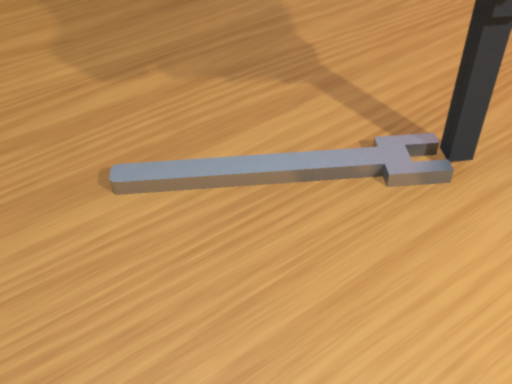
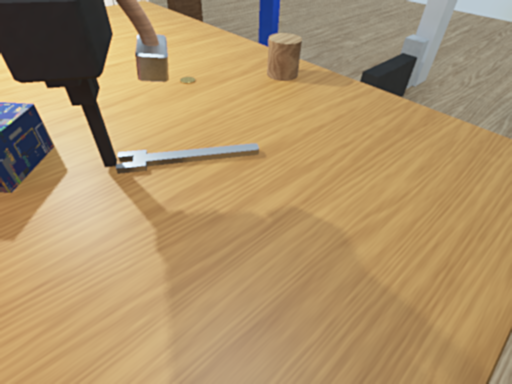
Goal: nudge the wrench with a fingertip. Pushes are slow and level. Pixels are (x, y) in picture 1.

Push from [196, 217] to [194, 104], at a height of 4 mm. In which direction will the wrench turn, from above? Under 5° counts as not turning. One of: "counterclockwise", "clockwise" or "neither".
clockwise
